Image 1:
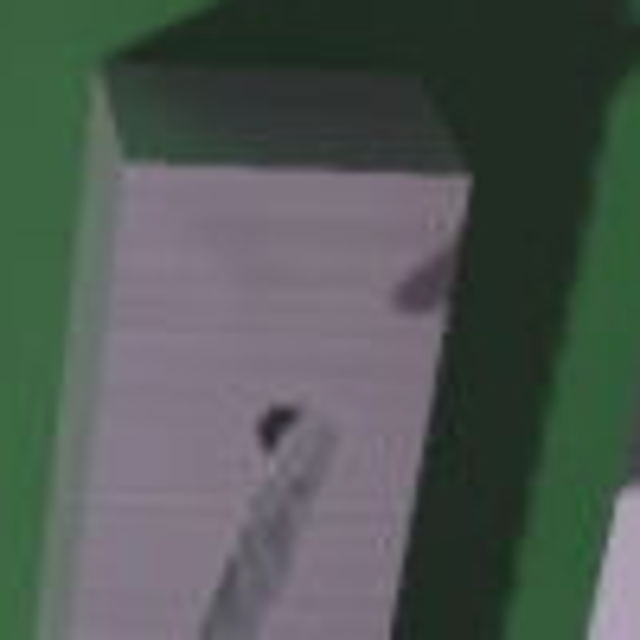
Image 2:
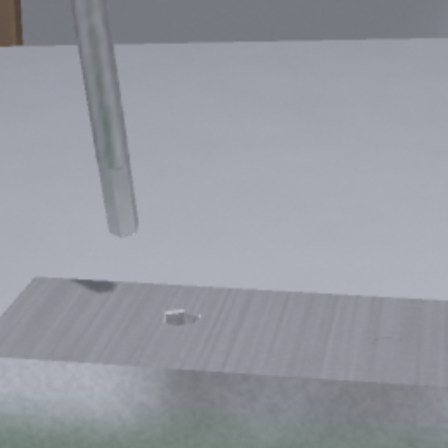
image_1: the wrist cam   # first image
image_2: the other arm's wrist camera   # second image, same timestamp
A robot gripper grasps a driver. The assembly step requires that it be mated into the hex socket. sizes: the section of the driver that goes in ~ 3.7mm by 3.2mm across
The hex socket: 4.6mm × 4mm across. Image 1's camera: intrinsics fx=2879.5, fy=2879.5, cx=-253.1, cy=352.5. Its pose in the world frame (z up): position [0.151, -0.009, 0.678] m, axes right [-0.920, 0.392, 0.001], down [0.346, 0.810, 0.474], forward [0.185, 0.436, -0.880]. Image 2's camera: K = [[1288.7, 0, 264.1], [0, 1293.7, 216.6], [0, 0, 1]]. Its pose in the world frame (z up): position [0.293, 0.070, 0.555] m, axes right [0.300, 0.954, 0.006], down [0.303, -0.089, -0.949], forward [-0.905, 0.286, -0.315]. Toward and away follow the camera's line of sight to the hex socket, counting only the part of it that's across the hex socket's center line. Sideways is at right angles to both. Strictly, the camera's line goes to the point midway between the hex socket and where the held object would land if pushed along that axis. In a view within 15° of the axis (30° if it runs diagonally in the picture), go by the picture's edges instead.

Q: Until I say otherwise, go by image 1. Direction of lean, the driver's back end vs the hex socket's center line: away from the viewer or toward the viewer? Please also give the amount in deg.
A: toward, 8.9 deg
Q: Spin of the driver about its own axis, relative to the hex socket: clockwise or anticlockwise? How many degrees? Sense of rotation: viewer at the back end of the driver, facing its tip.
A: Can't tell exactly from this view: somewhere between 8.0 deg clockwise and 22.0 deg anticlockwise. I'd look again from closer, or from another side.
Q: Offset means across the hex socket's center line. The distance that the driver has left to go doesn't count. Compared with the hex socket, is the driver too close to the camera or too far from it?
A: Too close
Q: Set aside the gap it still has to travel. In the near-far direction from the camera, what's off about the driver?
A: It's too near the camera.
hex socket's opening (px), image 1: (287, 431)
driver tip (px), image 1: (312, 431)
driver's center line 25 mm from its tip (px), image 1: (240, 612)
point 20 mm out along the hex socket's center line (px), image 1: (336, 579)
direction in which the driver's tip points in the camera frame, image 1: [0.34, -0.42, 0.84]
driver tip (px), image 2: (124, 229)
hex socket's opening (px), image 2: (180, 317)
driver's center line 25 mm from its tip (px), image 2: (95, 40)
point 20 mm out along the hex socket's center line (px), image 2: (177, 153)
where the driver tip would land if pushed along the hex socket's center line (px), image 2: (126, 316)
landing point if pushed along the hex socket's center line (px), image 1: (286, 356)
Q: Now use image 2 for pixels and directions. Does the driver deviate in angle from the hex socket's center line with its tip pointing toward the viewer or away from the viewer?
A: away
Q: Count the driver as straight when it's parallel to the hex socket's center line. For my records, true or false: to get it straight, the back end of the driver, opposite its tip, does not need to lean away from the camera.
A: False
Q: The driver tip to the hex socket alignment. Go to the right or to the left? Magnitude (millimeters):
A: right, 6 mm
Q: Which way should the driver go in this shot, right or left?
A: It should go right.
